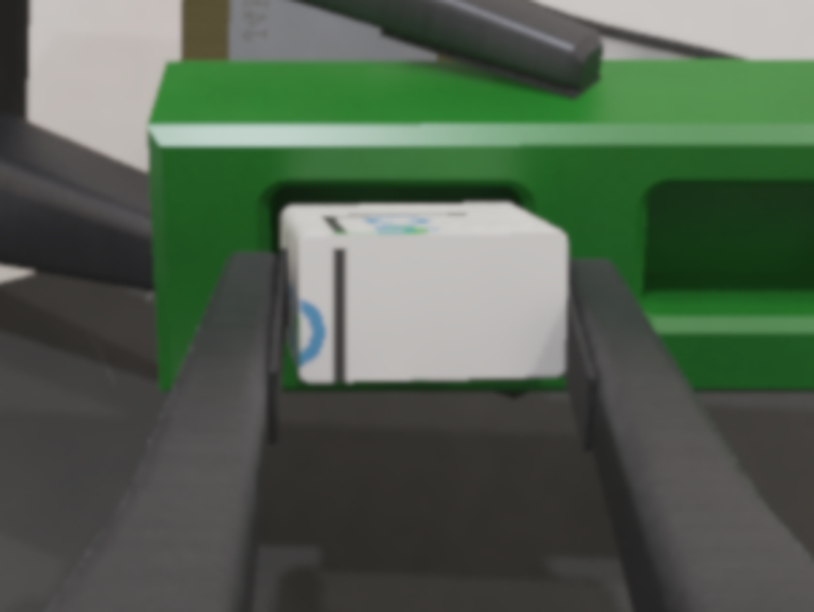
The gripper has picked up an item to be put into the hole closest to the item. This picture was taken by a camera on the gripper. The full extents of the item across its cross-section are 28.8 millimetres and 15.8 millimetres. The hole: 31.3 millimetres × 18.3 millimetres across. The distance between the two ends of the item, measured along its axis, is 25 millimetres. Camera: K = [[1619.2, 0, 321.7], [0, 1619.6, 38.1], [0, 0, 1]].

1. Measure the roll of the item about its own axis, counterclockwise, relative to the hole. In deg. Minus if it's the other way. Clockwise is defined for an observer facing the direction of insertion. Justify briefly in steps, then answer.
Across its leading end, its midline runs from (281, 271) to (516, 267)
Matched to the hole, that would run from (281, 274) to (516, 265)
So it's rolled about 1° clockwise
So: -1
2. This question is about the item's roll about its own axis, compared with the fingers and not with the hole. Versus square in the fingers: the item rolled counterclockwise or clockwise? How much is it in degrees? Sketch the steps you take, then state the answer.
Across its leading end, its midline runs from (281, 271) to (516, 267)
Square in the fingers, that would run from (281, 269) to (516, 270)
So it's rolled about 1° counterclockwise
So: 1° counterclockwise
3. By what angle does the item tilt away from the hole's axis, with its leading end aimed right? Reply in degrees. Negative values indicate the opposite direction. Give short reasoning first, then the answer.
Leading end at (400, 269)
20 mm back along its center line: (426, 298)
If it were straight, that would be at (405, 355)
The difference has a component of 24.5 px right
At about 9.14 px/mm, that's 24.5 / 9.14 = 2.7 mm
Its rear end leans asin(2.7 / 20) = 8° that way, so its leading end points left
So: -8
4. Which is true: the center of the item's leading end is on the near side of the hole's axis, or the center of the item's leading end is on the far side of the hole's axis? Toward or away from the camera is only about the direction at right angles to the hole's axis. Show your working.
Leading end at (400, 269), hole at (395, 257)
Gap along the axis ≈ 4.5 mm
Pushed straight in, it lands at (399, 252)
Its miss has a component of 4.9 px to the near side
Scale that way ≈ 7.22 px/mm
Offset = 4.9 / 7.22 = 0.7 mm
So: near side
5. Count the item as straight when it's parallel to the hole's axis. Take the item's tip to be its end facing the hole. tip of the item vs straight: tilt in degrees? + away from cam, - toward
+19°
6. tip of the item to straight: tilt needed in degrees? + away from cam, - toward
-19°
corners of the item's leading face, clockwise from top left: (281, 206), (516, 203), (516, 332), (281, 337)
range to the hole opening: 20.3 cm
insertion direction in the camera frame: [0.02, -0.34, 0.94]
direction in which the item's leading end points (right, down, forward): [-0.10, -0.01, 1.00]
